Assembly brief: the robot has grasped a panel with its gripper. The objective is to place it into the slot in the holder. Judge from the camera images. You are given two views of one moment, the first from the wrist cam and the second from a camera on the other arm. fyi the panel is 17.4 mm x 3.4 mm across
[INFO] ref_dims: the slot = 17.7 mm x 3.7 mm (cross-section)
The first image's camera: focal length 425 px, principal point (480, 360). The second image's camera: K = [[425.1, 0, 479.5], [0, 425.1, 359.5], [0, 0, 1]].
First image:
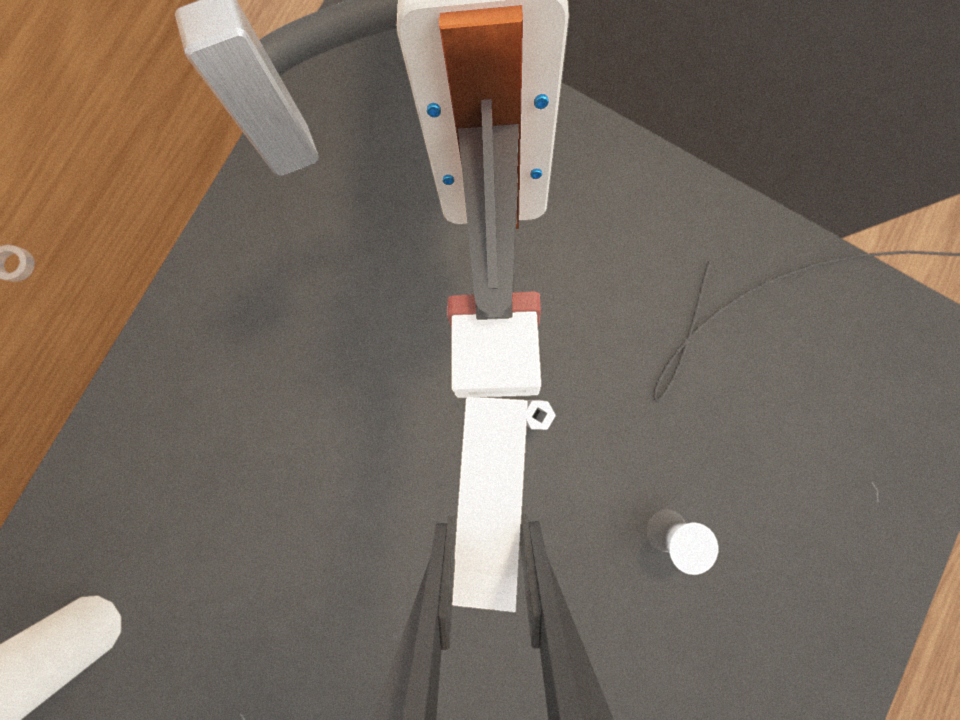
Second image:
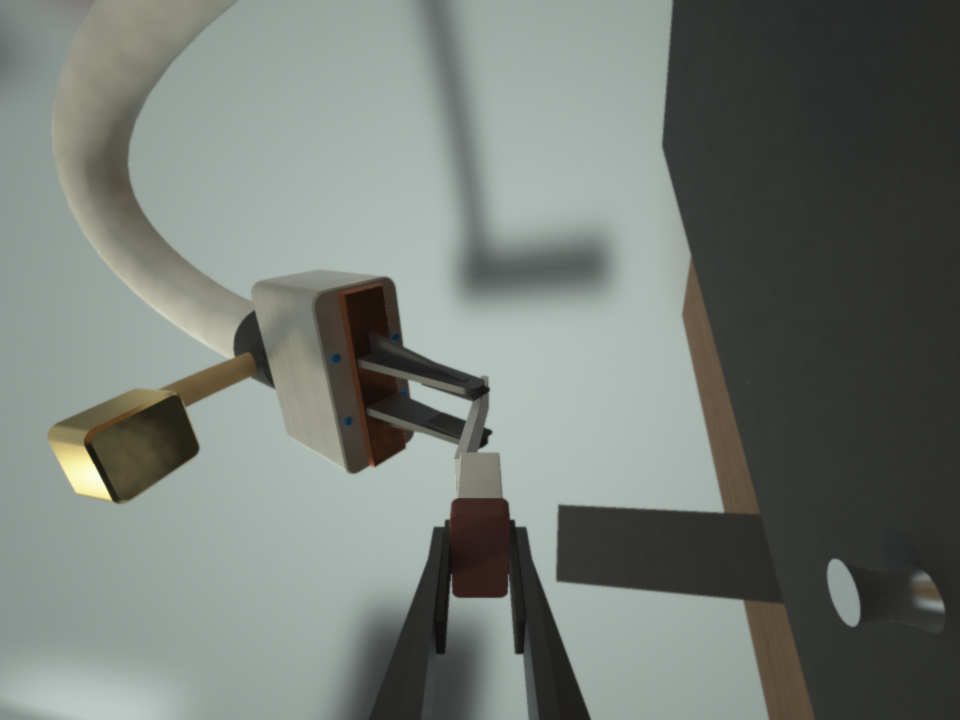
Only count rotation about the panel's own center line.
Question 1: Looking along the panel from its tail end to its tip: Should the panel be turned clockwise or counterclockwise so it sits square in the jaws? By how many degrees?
Clockwise, 4 degrees
